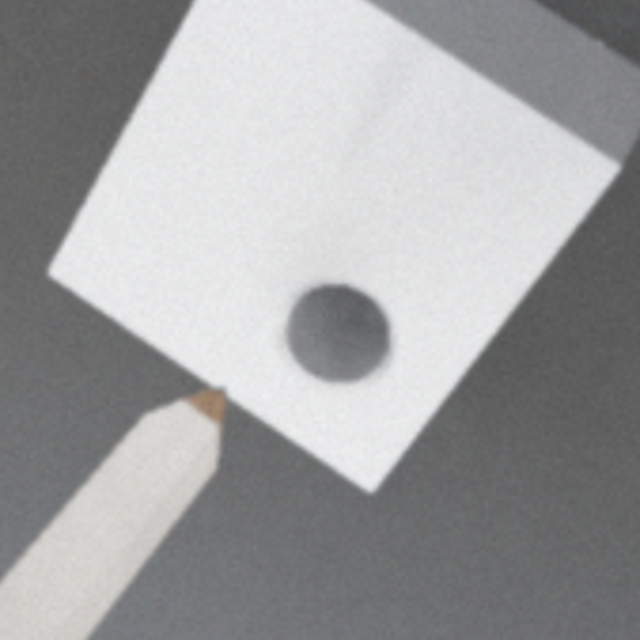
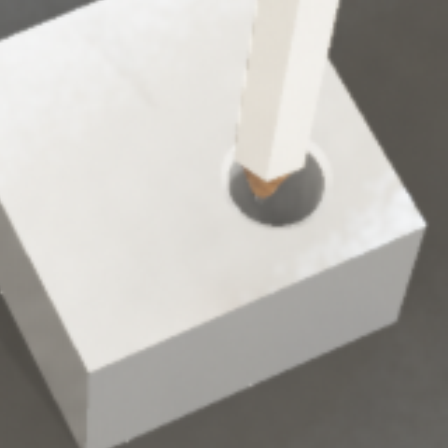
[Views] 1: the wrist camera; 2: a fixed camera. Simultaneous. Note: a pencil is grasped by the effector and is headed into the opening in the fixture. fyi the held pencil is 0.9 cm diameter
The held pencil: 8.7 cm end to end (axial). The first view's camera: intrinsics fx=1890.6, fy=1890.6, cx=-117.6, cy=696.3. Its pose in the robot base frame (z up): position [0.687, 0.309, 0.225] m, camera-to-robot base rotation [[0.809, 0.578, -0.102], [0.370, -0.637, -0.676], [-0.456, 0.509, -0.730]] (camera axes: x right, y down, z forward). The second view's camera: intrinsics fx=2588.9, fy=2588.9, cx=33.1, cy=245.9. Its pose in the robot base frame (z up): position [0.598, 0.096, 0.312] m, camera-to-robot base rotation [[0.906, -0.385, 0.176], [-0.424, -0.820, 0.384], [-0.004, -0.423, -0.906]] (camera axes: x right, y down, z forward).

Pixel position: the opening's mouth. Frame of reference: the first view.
(334, 338)

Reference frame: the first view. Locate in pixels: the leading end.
(223, 388)

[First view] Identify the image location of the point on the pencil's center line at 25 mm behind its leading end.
(143, 487)

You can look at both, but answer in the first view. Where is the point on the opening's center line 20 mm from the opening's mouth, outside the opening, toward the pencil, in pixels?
(279, 410)

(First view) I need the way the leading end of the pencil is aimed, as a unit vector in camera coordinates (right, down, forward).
[0.45, -0.51, 0.73]

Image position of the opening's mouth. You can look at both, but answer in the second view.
(276, 179)

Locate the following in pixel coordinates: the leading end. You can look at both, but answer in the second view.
(260, 199)

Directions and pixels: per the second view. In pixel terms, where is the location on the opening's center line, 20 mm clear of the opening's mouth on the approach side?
(290, 101)

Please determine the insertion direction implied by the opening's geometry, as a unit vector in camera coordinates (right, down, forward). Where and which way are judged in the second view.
[0.00, 0.42, 0.91]

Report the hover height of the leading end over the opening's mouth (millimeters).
11.6

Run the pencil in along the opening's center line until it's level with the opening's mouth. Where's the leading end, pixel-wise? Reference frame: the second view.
(252, 242)

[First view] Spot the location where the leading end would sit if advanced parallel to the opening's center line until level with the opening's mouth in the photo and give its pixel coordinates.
(257, 348)

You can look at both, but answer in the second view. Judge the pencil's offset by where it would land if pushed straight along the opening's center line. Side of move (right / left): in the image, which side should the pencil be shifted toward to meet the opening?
Right

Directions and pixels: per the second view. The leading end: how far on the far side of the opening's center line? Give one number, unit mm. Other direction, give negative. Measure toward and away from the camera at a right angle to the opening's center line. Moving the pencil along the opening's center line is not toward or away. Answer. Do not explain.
-8.9

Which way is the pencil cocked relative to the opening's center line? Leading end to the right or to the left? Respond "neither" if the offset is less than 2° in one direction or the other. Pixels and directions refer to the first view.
neither

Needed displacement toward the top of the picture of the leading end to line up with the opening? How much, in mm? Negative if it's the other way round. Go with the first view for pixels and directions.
3.0

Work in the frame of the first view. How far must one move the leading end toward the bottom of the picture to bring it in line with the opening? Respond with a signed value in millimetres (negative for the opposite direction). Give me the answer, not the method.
-3.0
